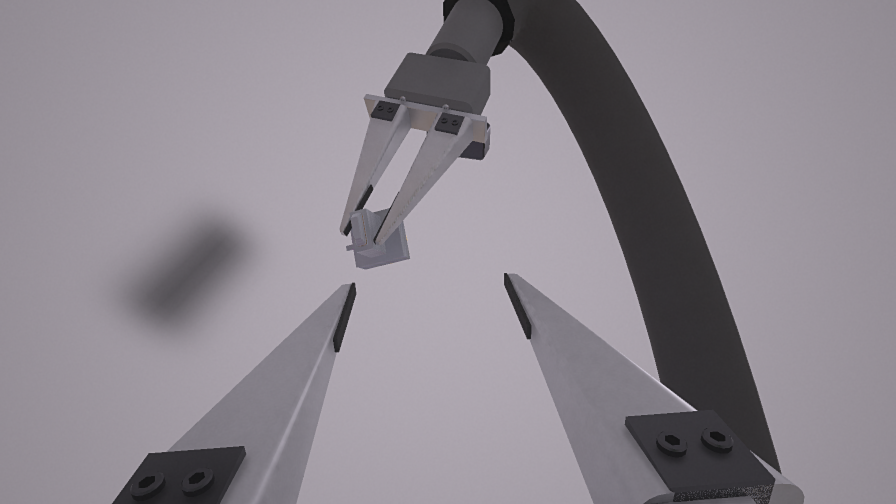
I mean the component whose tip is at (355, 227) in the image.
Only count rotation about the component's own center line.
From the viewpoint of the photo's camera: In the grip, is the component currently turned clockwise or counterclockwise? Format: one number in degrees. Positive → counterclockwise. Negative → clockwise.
28
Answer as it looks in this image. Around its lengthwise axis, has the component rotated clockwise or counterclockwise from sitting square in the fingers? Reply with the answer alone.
counterclockwise
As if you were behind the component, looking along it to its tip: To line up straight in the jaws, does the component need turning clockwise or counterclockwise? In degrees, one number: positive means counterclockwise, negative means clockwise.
28
